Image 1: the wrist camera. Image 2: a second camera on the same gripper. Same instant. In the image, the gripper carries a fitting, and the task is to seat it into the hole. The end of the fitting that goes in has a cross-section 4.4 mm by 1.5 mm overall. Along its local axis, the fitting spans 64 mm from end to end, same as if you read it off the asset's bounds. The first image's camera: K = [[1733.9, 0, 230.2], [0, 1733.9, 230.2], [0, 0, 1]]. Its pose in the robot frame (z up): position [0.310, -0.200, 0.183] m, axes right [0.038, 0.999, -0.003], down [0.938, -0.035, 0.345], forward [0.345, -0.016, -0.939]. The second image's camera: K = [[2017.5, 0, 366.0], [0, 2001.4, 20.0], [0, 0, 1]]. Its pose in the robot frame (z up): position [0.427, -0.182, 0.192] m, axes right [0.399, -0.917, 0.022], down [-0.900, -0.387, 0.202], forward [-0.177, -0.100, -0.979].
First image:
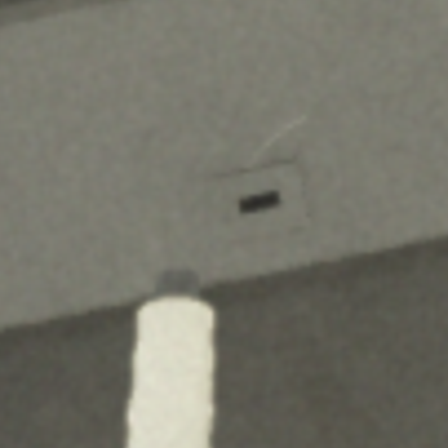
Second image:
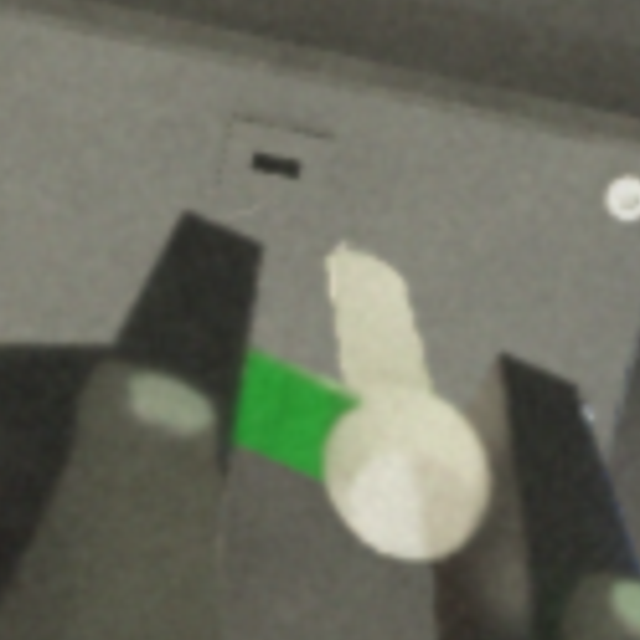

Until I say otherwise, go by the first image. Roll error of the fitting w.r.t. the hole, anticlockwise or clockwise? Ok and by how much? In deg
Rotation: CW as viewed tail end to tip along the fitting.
Can't tell exactly from this view: somewhere between 23 deg clockwise and 6 deg anticlockwise. A closer look or another angle would help.

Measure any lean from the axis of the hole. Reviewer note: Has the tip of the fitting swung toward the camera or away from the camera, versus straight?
The tip has swung 5° toward the camera.

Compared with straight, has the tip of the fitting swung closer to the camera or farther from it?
closer

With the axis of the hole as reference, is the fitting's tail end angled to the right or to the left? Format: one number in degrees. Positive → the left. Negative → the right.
0

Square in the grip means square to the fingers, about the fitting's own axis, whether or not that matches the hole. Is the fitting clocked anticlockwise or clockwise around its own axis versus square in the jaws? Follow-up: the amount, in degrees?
Hard to tell from this view: probably between 4 deg clockwise and 24 deg anticlockwise. I'd look again from closer, or from another side.

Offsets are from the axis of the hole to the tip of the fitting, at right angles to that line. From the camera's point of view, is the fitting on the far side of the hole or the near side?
The far side

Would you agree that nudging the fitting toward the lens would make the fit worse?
No
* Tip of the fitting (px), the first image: (179, 272)
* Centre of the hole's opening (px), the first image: (258, 202)
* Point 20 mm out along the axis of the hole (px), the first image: (261, 267)
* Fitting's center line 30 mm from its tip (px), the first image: (170, 422)
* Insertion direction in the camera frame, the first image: [0.00, -0.35, 0.94]
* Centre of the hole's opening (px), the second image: (276, 165)
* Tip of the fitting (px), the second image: (360, 249)
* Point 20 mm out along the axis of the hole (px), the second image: (271, 225)
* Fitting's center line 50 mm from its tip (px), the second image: (397, 429)
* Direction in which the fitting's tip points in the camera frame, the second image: [-0.05, -0.13, 0.99]
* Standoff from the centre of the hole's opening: 19 mm
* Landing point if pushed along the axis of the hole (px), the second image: (357, 191)
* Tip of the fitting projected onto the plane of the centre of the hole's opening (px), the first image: (184, 211)

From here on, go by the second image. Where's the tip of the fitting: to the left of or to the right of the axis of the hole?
Right
